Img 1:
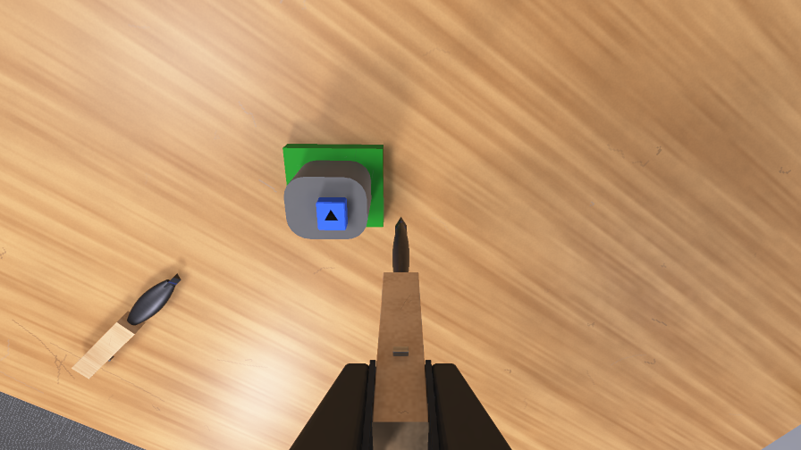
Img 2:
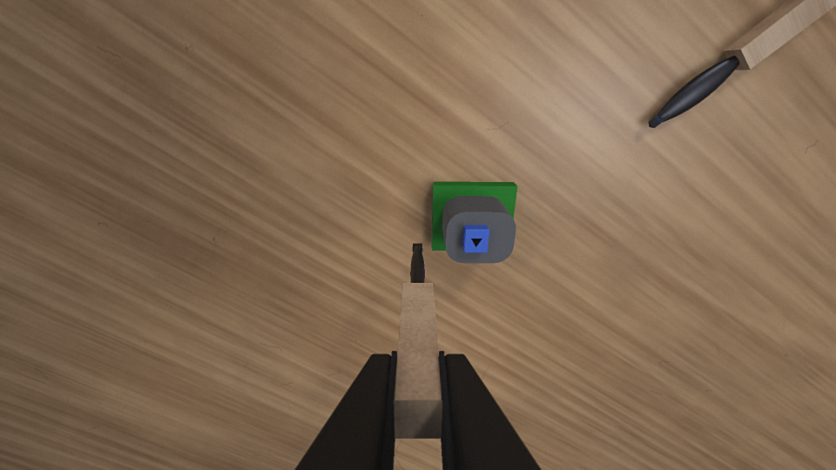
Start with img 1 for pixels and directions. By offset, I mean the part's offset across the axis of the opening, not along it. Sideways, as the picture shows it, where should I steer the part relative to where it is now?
Further left
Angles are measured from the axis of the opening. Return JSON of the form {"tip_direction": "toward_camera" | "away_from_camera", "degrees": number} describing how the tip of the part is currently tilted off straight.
{"tip_direction": "toward_camera", "degrees": 2}
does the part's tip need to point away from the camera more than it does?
yes
